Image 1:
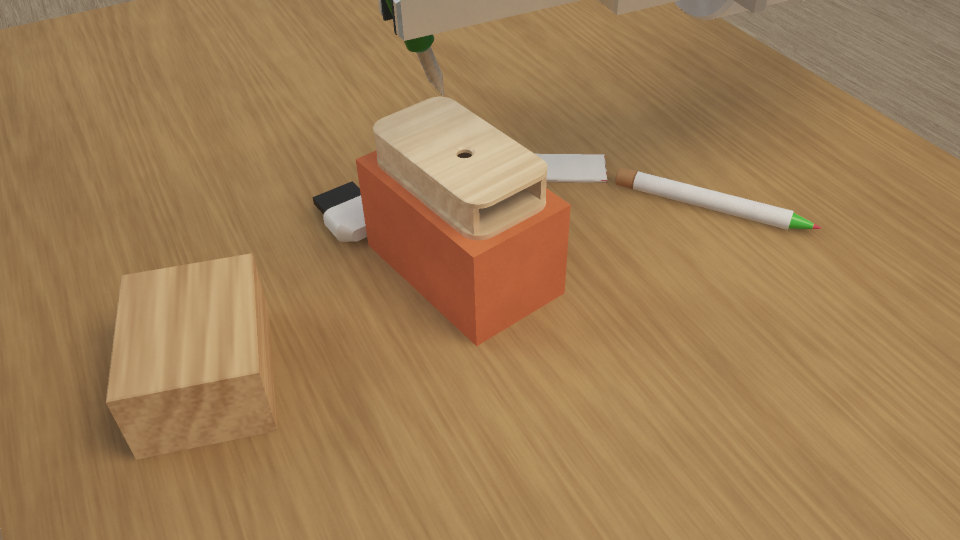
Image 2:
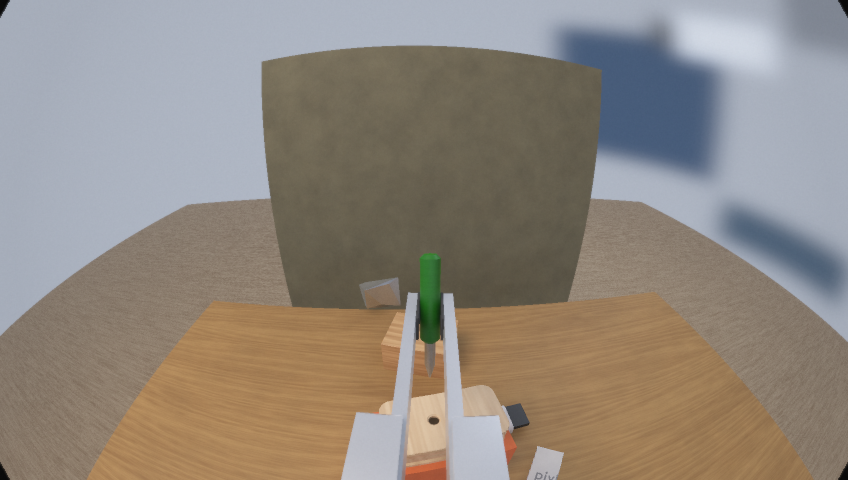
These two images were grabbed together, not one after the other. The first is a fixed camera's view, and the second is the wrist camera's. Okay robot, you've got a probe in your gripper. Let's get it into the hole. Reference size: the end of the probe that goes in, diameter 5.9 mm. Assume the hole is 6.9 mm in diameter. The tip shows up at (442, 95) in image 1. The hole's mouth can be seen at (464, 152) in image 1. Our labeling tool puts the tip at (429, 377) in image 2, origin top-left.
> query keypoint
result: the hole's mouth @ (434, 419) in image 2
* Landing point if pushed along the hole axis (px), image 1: (446, 162)
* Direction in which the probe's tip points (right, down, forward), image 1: [0.29, 0.60, 0.74]
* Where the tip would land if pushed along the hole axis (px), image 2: (428, 407)
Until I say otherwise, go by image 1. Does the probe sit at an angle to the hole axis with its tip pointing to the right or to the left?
Right
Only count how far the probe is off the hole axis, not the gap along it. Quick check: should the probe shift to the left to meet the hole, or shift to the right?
It should shift to the right.
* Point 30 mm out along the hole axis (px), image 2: (435, 391)
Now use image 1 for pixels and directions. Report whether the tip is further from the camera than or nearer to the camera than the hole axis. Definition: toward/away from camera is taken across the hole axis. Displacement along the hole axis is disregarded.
Nearer
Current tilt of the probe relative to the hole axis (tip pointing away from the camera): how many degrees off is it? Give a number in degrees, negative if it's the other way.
8
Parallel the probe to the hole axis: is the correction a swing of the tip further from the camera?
No
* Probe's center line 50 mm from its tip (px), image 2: (430, 295)
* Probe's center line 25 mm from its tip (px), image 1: (421, 43)
